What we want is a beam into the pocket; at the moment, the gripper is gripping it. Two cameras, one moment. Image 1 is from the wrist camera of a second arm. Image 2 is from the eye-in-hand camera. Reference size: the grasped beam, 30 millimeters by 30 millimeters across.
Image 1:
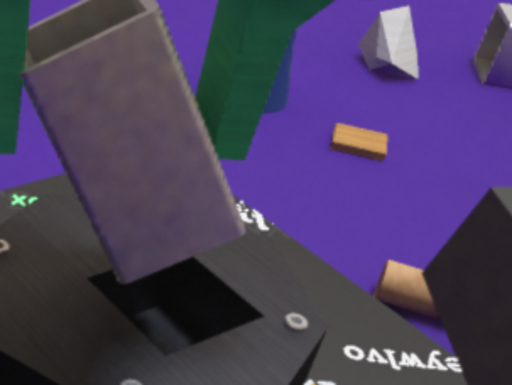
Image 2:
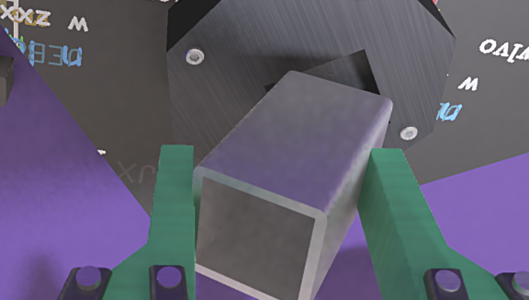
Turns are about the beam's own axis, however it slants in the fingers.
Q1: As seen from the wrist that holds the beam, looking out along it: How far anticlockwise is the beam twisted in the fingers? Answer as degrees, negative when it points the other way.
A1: -2.5

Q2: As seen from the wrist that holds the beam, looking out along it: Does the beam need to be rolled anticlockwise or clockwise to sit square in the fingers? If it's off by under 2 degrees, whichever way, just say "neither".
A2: Anticlockwise

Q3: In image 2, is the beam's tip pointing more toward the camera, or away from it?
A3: Away
